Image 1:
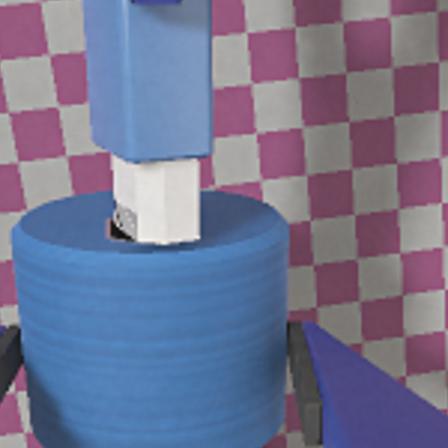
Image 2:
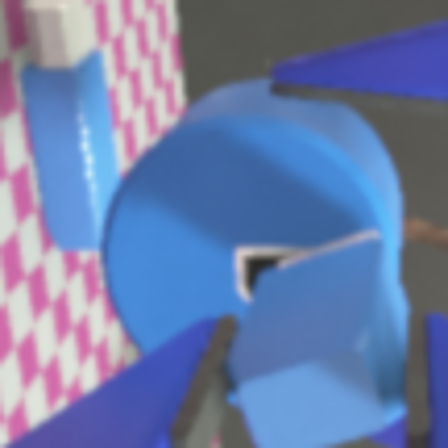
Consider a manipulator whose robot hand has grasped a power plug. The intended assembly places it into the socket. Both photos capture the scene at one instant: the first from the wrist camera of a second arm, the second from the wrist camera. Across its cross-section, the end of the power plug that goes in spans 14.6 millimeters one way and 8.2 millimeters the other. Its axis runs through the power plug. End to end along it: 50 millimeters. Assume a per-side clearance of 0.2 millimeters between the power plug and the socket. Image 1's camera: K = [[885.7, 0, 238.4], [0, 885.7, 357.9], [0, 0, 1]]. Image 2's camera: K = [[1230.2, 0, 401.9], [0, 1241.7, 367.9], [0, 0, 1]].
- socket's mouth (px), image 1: (139, 227)
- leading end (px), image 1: (153, 231)
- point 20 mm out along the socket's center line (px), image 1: (132, 90)
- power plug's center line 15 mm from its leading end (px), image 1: (149, 125)
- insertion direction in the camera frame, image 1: [0.00, 0.92, 0.40]
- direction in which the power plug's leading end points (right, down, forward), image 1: [0.00, 0.92, 0.40]
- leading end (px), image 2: (338, 270)
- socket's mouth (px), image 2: (294, 282)
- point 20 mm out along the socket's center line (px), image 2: (280, 328)
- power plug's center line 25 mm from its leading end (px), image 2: (327, 328)
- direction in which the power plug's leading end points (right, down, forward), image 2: [0.01, -0.36, 0.93]
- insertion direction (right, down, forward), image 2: [0.01, -0.36, 0.93]
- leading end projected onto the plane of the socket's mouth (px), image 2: (338, 268)
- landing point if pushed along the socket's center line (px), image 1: (154, 238)

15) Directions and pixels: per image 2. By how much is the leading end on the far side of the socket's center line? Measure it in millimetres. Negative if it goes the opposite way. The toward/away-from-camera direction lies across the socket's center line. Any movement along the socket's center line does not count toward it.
-3.7

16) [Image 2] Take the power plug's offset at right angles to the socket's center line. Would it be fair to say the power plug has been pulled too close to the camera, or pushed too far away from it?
pulled

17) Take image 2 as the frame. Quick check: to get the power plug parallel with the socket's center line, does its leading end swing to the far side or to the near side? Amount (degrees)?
0 deg

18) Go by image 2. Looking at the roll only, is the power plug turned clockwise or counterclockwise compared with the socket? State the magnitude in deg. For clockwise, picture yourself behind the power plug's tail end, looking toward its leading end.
17 deg counterclockwise

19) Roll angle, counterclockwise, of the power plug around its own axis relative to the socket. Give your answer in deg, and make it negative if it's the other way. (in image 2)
17
